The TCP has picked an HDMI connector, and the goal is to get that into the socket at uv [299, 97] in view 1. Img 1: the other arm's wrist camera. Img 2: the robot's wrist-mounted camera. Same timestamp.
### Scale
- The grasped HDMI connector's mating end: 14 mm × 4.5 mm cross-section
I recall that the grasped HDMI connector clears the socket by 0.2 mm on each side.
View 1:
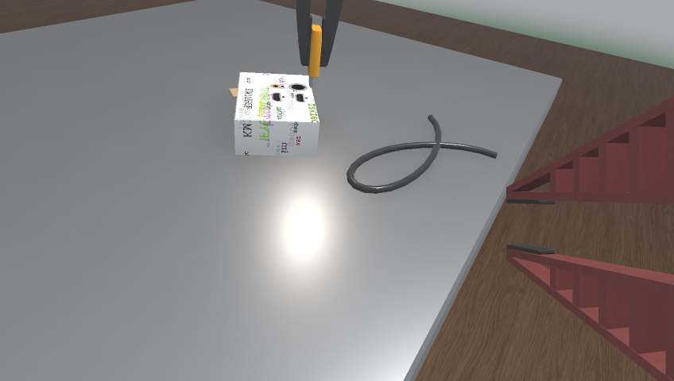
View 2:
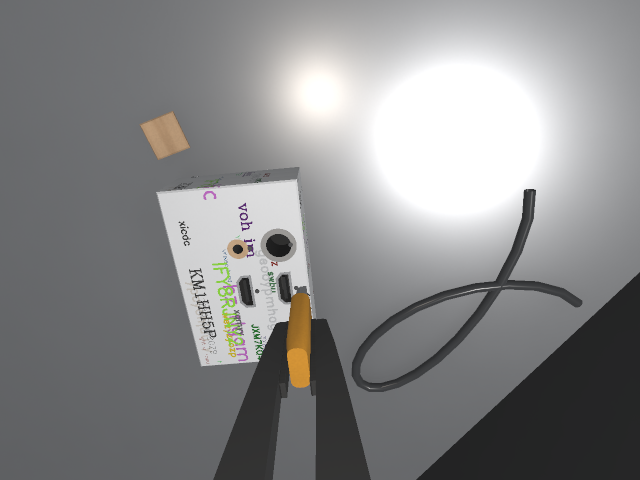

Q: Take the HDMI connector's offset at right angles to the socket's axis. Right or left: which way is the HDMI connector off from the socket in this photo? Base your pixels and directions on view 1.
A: It's off to the right.

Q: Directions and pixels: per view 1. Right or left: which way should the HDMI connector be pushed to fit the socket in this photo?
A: It should be pushed to the left.

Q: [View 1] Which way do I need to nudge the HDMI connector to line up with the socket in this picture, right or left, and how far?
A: Left, 8.6 mm
